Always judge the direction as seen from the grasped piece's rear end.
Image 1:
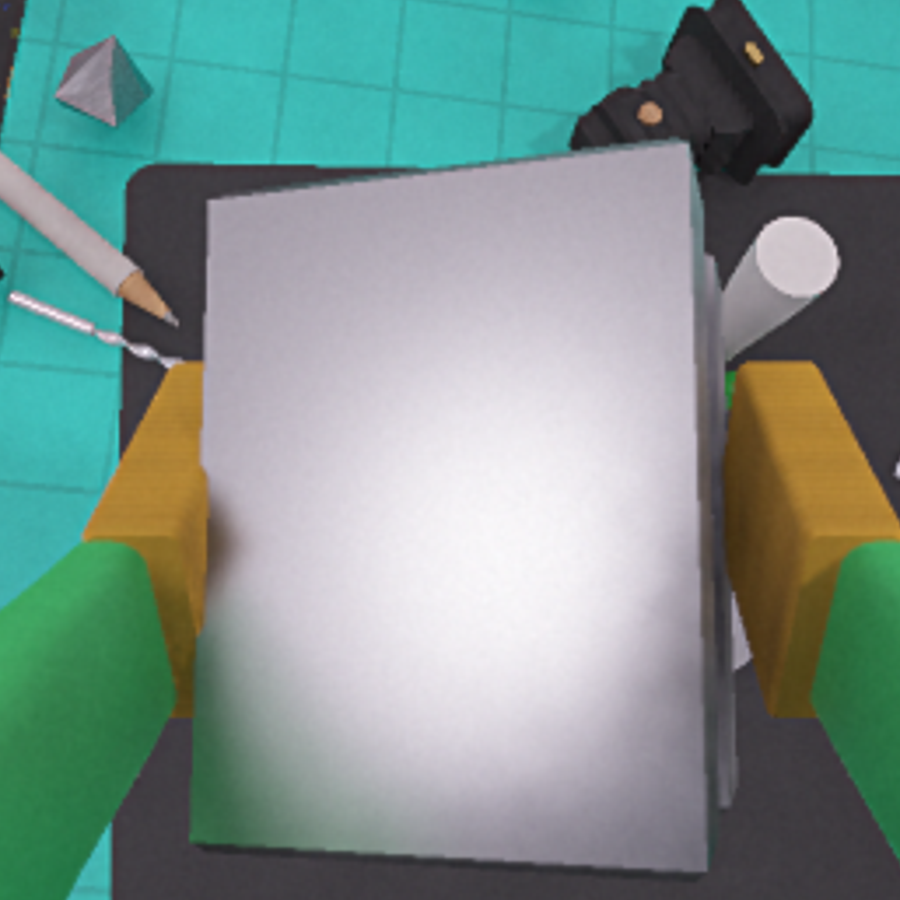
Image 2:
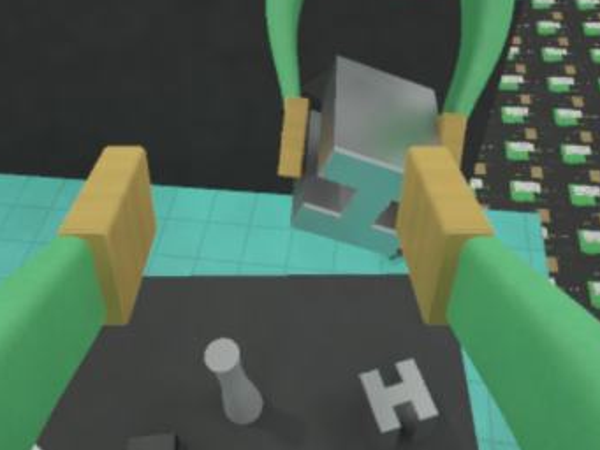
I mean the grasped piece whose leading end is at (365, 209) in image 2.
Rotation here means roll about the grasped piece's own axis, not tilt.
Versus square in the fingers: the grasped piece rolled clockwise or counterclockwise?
Counterclockwise

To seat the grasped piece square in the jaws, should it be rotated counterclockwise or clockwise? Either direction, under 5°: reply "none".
Clockwise
